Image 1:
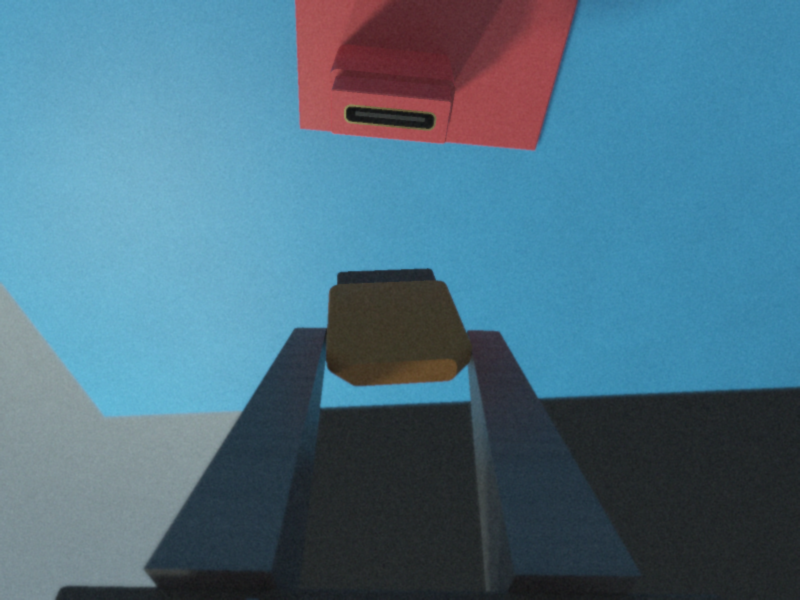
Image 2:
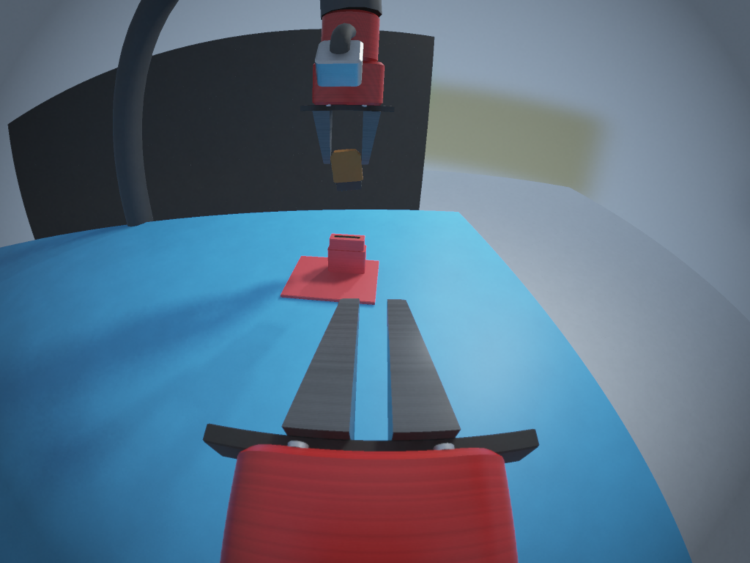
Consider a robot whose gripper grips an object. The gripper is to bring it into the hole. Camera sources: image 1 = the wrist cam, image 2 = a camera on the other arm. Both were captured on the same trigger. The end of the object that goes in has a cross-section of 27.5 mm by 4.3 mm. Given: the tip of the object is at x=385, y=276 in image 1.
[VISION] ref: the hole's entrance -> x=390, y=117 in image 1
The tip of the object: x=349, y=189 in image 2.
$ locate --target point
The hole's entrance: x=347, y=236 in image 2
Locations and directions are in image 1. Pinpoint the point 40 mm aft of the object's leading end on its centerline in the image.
x=399, y=353
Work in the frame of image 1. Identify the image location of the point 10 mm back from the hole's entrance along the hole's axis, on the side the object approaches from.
x=389, y=130
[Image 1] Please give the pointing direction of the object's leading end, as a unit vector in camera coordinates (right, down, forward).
[-0.10, -0.46, 0.88]
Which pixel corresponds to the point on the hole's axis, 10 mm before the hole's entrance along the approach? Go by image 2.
x=347, y=228
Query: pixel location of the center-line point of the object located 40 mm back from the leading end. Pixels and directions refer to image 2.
x=345, y=156
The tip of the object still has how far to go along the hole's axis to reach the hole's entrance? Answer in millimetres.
45 mm
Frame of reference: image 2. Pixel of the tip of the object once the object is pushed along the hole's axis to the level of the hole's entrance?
x=348, y=226
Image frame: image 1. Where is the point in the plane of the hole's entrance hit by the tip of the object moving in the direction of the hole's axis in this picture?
x=389, y=195
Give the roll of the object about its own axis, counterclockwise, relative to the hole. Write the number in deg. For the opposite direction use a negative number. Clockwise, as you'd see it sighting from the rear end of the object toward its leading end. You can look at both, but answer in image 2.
4
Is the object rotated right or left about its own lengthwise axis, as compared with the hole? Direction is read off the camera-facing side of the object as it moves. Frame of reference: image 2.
Right
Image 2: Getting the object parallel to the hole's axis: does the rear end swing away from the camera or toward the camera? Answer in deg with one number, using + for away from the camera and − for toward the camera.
14
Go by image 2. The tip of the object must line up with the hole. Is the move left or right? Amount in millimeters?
Left, 2 mm
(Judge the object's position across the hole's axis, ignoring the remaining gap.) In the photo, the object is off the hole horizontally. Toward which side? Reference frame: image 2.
The right side
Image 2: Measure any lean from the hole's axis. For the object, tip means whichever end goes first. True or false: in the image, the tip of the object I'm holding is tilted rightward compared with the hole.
True
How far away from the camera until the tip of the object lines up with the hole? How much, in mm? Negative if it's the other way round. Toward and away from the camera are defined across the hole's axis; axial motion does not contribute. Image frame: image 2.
-28
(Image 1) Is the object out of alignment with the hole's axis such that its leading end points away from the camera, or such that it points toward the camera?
Away
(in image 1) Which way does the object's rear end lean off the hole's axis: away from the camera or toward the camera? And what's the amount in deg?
Toward, 14°
